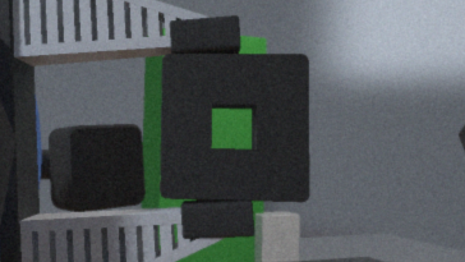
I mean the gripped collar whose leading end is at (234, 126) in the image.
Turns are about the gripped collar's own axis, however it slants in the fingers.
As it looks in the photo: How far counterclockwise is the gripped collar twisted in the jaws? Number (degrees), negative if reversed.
-4

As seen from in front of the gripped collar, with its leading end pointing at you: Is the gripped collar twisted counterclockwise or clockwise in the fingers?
clockwise

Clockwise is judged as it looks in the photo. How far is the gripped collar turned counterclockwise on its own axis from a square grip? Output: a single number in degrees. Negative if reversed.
-4
